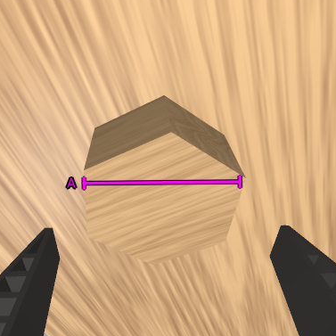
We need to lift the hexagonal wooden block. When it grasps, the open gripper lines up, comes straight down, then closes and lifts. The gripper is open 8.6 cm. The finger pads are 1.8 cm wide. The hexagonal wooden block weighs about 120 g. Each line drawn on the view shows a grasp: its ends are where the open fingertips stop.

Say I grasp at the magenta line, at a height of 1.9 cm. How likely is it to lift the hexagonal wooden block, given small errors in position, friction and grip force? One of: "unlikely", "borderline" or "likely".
likely
